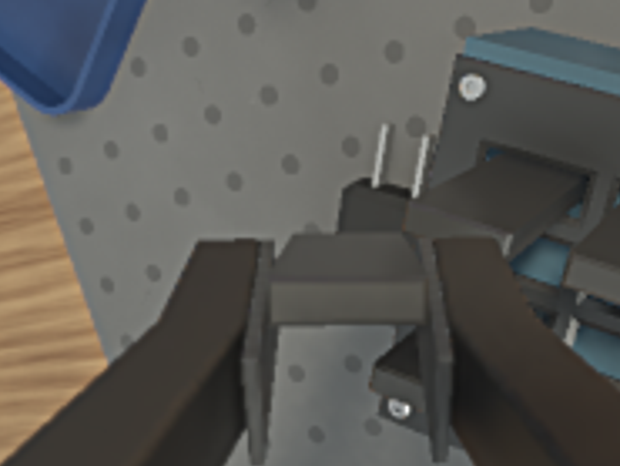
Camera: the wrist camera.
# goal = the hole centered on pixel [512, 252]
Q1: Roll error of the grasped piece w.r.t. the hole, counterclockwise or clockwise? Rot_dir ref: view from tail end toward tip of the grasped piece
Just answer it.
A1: counterclockwise

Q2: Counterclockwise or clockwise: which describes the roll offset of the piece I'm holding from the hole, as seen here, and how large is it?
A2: Counterclockwise, 14°.

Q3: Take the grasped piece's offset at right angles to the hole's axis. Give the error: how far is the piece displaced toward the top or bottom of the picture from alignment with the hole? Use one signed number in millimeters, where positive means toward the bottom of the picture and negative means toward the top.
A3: -11 mm

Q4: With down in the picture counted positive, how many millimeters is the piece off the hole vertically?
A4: -11 mm

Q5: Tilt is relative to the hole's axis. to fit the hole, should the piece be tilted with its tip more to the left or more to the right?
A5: right

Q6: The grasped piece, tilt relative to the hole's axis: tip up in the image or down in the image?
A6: down
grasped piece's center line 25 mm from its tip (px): [347, 266]
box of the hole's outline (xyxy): [459, 216, 568, 289]
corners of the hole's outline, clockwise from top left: [469, 216], [568, 248], [557, 289], [459, 256]
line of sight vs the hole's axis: 22°
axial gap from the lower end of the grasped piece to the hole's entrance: 49 mm
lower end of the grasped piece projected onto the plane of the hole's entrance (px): [444, 196]
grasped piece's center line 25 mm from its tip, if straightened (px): [275, 288]
